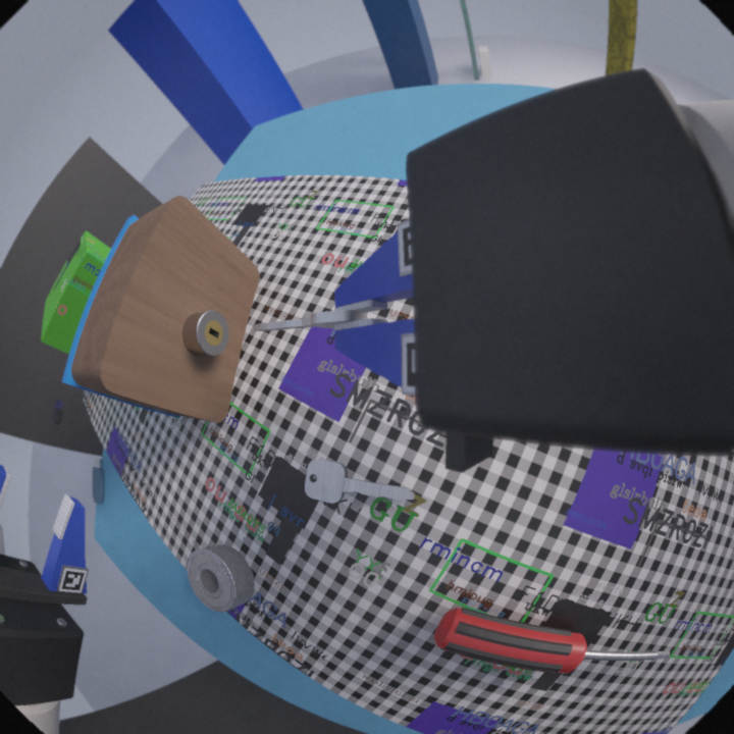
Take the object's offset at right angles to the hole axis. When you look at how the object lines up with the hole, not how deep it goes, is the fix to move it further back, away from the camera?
Yes
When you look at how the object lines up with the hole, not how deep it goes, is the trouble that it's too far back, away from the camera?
No
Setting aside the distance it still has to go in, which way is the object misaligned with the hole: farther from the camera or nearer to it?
Nearer
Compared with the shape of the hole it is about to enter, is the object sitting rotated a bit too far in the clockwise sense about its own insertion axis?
No
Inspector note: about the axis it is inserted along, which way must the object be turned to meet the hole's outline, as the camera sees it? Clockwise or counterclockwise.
clockwise
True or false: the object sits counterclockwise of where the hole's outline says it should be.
True.
